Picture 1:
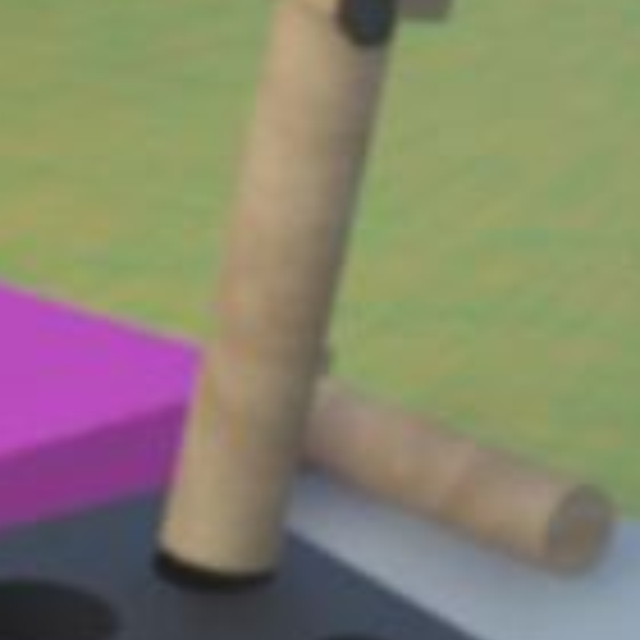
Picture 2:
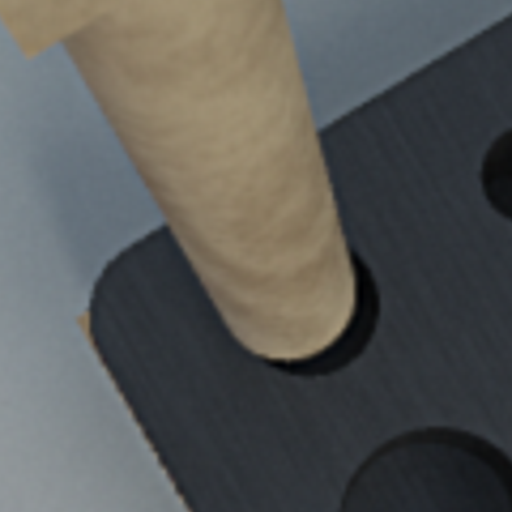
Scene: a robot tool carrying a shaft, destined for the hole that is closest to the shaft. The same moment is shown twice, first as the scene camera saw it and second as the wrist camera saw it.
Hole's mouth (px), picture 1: (212, 567)
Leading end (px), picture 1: (220, 549)
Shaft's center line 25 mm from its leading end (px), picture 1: (257, 376)
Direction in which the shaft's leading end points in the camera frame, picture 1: [-0.22, 0.95, 0.23]
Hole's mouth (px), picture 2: (309, 306)
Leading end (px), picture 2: (287, 293)
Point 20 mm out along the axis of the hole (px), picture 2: (301, 268)
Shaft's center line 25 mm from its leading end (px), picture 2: (251, 206)
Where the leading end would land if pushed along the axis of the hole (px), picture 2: (288, 296)
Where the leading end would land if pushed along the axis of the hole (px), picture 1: (219, 559)
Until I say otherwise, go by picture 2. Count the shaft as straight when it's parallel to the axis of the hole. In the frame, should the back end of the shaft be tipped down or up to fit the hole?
down
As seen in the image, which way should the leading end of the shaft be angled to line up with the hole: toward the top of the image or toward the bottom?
top
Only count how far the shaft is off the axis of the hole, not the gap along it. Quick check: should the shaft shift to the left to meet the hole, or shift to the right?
It should shift to the right.
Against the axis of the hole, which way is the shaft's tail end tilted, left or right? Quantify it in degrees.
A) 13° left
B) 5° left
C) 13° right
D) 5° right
B
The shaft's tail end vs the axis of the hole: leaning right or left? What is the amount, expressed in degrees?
Left, 5°
